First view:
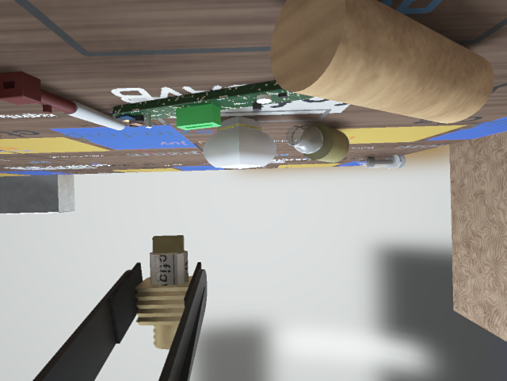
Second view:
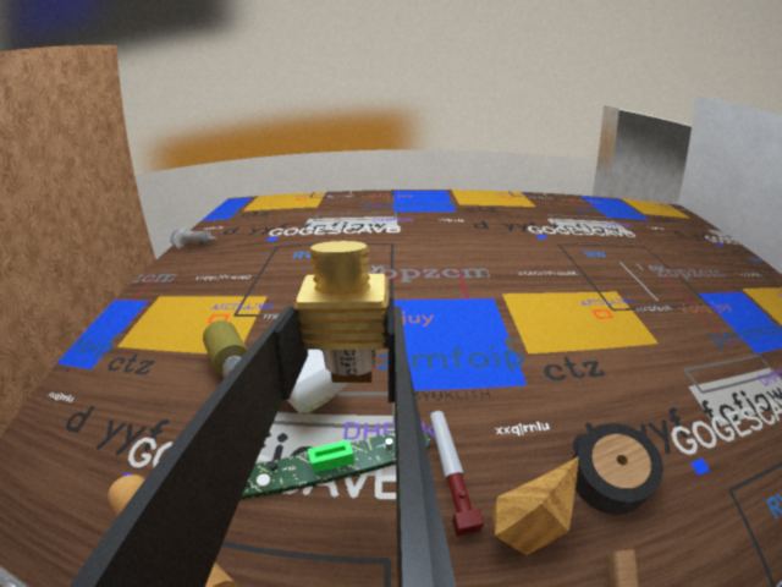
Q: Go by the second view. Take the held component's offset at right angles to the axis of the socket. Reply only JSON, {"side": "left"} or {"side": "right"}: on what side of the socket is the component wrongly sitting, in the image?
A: {"side": "right"}
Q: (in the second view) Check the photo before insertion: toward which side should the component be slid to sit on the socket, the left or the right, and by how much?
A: The left, 16 mm
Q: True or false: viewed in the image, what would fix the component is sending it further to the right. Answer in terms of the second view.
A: False
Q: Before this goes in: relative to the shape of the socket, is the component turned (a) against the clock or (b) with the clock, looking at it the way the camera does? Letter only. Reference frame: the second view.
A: b
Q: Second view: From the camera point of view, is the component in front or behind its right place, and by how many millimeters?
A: In front, 9 mm
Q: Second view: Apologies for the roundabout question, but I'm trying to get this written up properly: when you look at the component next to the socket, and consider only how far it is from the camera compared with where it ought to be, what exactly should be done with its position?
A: Move it farther from the camera
